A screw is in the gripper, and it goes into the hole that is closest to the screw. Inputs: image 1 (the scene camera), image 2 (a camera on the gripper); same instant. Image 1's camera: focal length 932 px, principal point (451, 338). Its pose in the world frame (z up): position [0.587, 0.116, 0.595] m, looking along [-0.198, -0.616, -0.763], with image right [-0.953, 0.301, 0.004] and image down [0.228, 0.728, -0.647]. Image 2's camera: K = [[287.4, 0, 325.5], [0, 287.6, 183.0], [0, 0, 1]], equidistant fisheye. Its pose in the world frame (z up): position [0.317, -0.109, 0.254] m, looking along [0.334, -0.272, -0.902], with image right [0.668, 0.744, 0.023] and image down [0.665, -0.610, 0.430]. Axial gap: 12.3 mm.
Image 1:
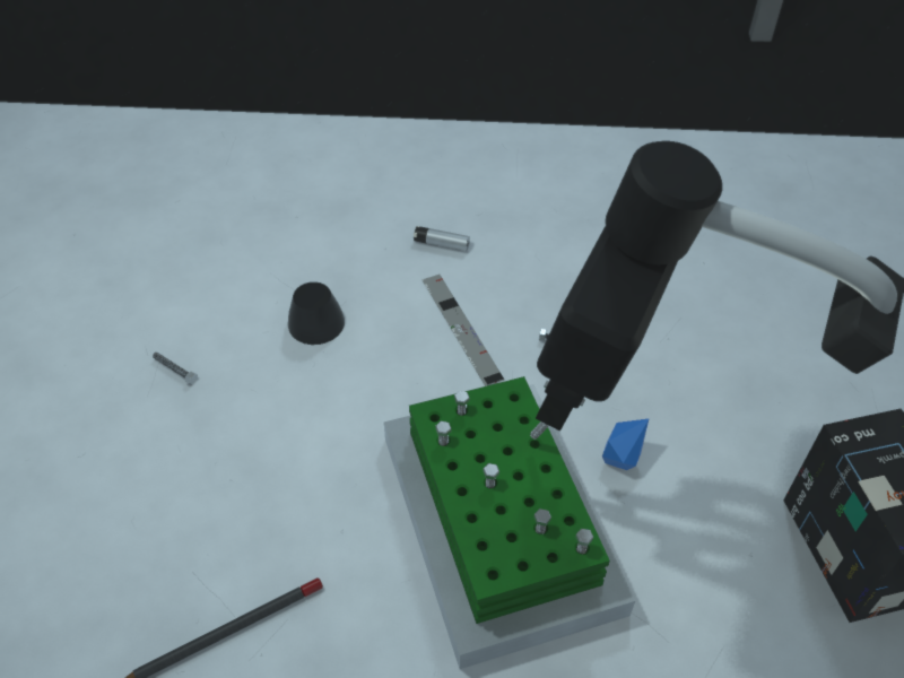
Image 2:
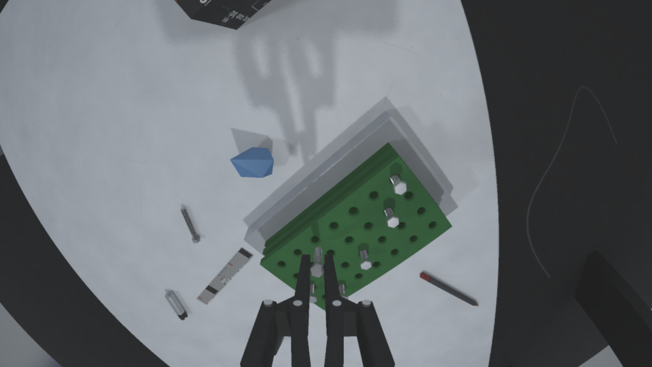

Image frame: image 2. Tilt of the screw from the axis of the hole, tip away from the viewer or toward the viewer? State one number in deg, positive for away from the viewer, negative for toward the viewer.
20

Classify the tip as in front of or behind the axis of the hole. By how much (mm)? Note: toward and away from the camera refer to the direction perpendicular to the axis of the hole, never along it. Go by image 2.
1 mm behind
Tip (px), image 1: (534, 435)
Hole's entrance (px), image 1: (535, 443)
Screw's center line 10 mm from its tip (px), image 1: (540, 429)
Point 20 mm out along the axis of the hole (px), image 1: (537, 426)
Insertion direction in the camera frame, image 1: [0.00, 0.65, 0.76]
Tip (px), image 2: (318, 250)
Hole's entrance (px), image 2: (315, 240)
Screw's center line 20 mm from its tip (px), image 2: (317, 258)
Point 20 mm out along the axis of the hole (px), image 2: (315, 255)
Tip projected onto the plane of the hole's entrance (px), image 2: (318, 240)
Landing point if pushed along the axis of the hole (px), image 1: (532, 445)

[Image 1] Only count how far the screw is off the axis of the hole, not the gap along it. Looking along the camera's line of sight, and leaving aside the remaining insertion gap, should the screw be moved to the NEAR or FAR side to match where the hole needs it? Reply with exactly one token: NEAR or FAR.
FAR

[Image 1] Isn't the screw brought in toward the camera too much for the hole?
Yes
